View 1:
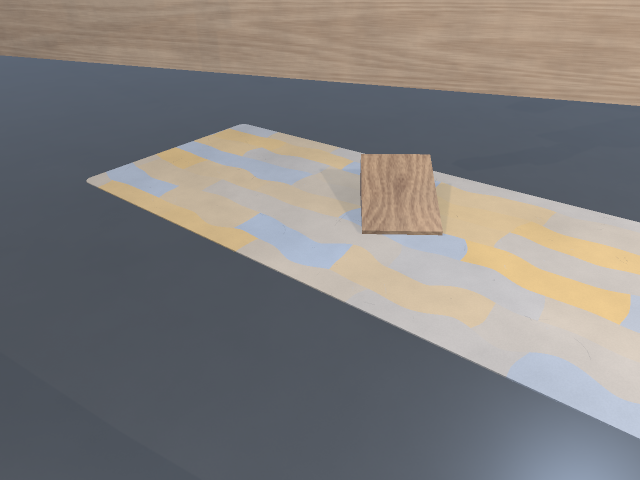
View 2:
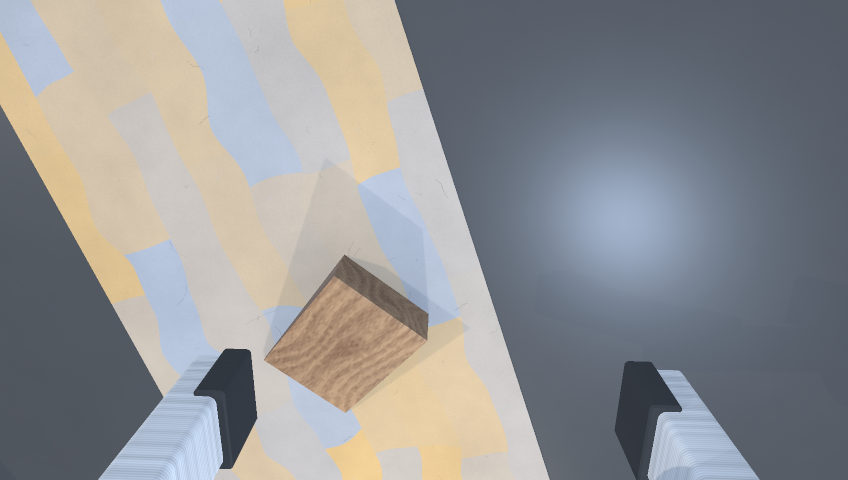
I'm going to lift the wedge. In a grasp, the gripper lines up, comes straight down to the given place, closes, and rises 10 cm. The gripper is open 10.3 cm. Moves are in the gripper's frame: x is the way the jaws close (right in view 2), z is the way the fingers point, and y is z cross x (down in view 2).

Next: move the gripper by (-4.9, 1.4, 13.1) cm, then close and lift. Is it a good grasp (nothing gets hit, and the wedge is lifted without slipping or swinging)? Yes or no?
No

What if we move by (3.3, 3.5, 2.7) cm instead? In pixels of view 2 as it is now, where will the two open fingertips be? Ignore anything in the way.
(379, 430) and (678, 440)

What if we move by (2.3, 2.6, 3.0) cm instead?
(353, 400) and (650, 410)
